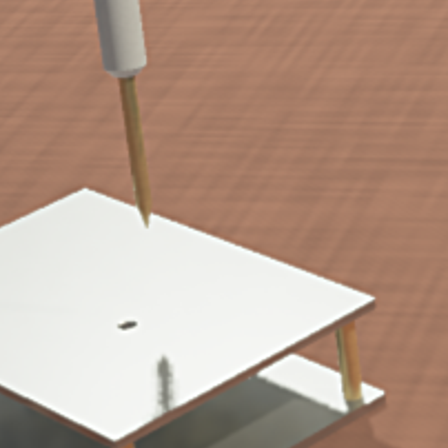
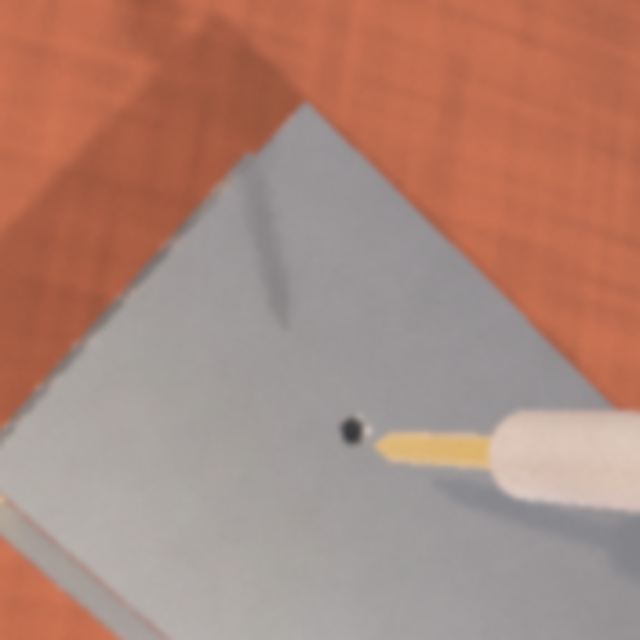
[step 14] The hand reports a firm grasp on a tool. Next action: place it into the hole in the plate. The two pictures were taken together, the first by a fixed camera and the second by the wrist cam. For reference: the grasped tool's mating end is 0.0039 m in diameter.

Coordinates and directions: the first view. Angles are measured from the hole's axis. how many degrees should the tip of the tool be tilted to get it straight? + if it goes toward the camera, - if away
-9°
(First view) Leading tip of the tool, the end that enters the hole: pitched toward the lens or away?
Toward the lens
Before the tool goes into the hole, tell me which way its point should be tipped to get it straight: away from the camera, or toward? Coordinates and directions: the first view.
Away
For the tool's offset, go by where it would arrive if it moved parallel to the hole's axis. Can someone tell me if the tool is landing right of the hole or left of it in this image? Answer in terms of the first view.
It's landing right of it.
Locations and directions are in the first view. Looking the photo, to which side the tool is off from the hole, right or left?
Right
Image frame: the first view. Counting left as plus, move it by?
8.3 mm
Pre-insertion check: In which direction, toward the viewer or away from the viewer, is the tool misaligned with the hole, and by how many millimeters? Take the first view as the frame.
Away from the viewer, 3.5 mm
